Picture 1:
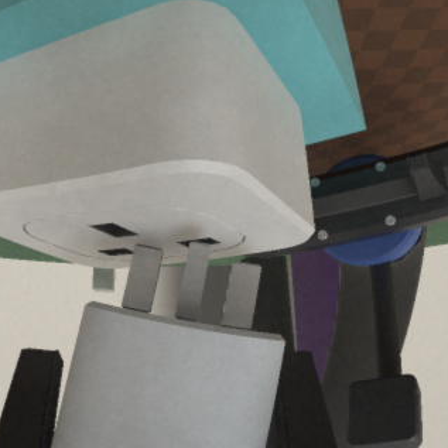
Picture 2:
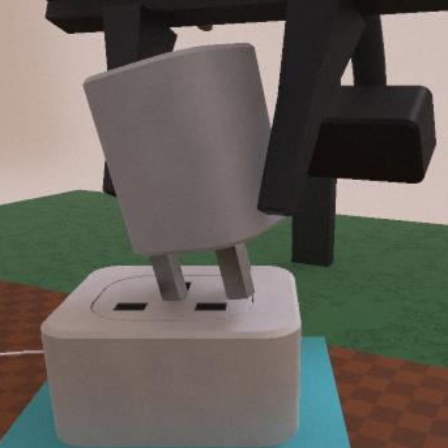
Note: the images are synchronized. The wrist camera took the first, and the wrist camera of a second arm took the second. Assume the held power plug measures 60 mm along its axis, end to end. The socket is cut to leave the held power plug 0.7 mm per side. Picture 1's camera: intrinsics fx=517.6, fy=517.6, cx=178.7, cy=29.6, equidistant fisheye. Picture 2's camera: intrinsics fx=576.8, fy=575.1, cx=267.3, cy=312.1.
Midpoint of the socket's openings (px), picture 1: (134, 238)
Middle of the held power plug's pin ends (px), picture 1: (199, 250)
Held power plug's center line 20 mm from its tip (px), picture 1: (180, 343)
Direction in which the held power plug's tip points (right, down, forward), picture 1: [0.19, -0.83, 0.52]
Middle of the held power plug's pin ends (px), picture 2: (225, 285)
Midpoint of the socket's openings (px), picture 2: (175, 295)
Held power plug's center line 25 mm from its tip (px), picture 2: (203, 198)
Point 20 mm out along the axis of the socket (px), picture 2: (171, 227)
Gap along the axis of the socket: 3.8 mm
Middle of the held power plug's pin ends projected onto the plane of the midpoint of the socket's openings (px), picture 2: (226, 297)
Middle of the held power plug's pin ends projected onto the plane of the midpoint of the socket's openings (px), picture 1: (199, 233)
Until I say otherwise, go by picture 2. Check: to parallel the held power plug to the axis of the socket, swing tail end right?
Yes
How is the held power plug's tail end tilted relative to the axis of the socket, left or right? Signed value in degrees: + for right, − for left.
-12
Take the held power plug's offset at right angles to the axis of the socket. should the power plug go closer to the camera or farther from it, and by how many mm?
farther from the camera, 3.9 mm
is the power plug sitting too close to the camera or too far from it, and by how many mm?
too close to the camera, 3.9 mm
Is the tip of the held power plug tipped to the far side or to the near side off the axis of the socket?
Near side
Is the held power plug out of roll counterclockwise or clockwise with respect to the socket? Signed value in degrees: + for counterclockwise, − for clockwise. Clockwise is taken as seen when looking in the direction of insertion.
-28
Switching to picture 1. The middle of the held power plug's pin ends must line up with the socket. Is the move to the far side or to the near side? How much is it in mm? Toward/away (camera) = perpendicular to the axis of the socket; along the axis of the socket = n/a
5.5 mm to the far side
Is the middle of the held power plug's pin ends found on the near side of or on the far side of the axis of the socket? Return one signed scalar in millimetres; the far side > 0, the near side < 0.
-5.5
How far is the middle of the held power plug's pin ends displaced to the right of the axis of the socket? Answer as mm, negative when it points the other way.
13.8
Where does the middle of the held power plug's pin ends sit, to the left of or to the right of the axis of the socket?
Right
